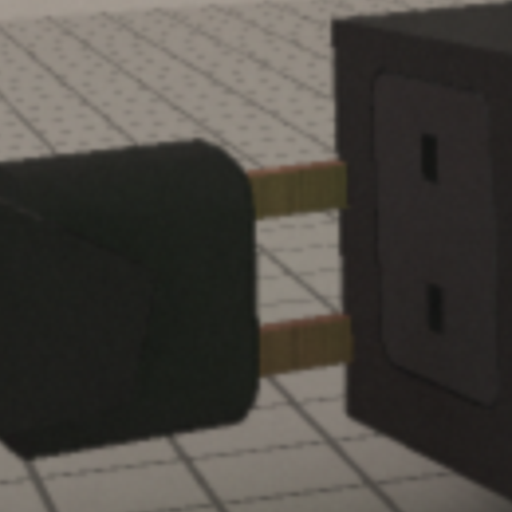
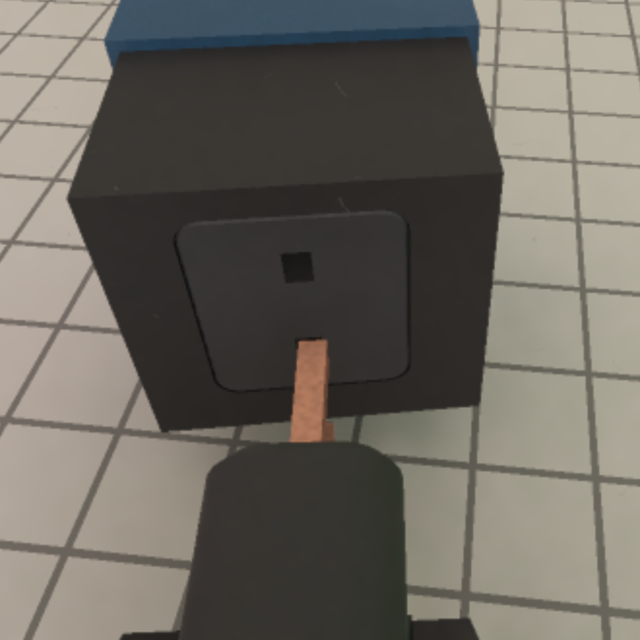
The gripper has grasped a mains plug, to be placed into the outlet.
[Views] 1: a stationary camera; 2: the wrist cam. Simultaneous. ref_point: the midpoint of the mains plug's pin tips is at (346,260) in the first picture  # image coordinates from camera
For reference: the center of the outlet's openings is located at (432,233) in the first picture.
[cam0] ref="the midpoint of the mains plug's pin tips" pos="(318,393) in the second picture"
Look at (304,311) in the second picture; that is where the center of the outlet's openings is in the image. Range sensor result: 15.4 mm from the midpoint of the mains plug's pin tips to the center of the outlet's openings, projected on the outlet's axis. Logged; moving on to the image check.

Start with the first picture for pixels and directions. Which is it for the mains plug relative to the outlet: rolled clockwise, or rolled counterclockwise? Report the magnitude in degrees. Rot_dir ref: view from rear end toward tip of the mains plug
clockwise, 1 degree
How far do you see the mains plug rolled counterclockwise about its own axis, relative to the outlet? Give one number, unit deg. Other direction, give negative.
-1
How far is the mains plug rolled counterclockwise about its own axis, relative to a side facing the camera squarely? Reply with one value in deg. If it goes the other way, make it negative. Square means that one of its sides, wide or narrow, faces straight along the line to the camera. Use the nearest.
-15
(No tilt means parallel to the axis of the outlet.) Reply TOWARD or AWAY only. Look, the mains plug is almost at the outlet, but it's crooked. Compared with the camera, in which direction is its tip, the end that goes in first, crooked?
TOWARD
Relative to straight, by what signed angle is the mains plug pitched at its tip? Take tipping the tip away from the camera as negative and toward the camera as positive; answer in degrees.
+3°
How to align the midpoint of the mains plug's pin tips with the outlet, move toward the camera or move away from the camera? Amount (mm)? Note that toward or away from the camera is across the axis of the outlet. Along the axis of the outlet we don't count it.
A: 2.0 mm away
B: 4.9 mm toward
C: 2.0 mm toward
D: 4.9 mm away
A
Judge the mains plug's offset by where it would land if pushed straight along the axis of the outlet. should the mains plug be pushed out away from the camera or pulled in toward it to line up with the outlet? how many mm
pushed out away from the camera, 2.0 mm
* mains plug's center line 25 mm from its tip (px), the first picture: (182,283)
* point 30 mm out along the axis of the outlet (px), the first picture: (246,261)
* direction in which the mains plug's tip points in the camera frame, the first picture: [0.90, -0.03, 0.43]
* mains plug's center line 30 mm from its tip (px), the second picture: (306,597)
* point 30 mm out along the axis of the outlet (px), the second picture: (300,478)
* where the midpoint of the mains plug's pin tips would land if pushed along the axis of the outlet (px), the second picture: (319,315)
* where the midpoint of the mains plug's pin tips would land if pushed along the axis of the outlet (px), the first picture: (440,245)
